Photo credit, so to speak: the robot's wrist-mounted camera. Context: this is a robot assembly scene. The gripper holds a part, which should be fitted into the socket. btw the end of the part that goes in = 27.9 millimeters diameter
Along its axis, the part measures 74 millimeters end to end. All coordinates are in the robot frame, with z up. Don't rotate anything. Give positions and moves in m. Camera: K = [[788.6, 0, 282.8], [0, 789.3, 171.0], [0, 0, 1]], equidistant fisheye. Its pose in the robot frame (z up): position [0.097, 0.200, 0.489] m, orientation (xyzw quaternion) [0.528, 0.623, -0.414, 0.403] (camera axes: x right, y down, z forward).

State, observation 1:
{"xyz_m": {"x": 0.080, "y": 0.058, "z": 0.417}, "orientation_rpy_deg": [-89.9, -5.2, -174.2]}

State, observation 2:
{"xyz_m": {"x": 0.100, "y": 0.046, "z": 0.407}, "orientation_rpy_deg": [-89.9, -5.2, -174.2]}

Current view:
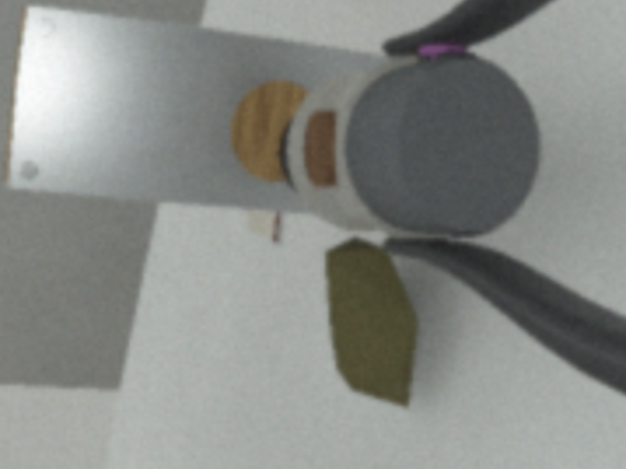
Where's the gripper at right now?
{"x": 0.100, "y": 0.046, "z": 0.407}
